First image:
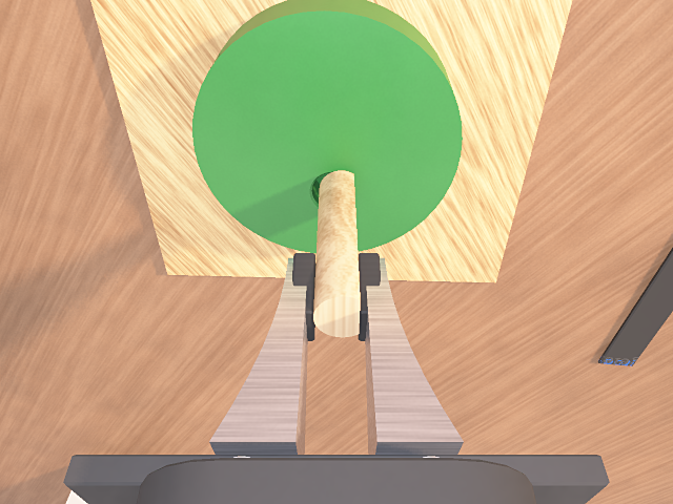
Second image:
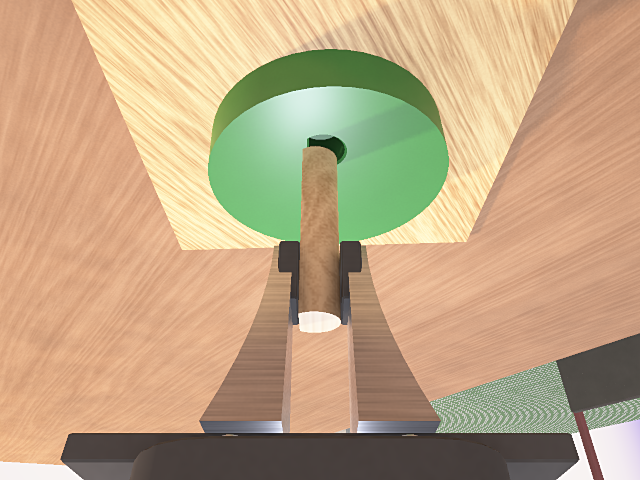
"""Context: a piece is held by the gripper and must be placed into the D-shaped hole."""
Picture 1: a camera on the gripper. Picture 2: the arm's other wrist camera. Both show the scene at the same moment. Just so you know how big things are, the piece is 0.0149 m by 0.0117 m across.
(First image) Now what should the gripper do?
Shift the piece 2.4 mm to the left and 2.7 mm further from the camera. Then guide it straight in.
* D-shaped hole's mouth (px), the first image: (334, 192)
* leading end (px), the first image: (341, 189)
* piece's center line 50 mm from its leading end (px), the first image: (342, 291)
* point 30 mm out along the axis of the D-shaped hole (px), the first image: (330, 247)
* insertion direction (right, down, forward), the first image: [0.03, -0.64, 0.77]
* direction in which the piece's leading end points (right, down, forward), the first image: [0.00, -0.64, 0.77]
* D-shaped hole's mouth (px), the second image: (322, 152)
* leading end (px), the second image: (315, 161)
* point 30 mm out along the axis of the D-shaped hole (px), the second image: (326, 224)
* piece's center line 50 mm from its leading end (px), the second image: (314, 291)
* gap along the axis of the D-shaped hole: 1.8 mm
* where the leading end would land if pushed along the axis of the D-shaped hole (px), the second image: (315, 157)
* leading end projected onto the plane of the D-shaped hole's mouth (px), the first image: (341, 186)
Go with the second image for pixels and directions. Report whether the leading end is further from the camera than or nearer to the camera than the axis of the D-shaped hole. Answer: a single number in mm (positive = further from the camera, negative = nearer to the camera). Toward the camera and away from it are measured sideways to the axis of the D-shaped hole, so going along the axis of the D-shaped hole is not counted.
2.5
